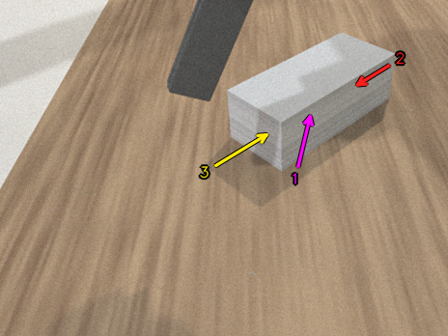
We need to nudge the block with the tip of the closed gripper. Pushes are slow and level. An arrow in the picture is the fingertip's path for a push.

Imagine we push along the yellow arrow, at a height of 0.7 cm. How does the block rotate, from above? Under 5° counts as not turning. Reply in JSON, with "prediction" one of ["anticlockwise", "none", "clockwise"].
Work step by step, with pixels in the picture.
The push goes from (215, 165) to (266, 134).
In the picture, it goes mostly right.
The center of mass is at (314, 94). Projected to the push's height, it's at (314, 105).
The push's line passes through the center of mass.
Pushing right, through the center of mass, slides it with almost no turn.
Answer: {"prediction": "none"}
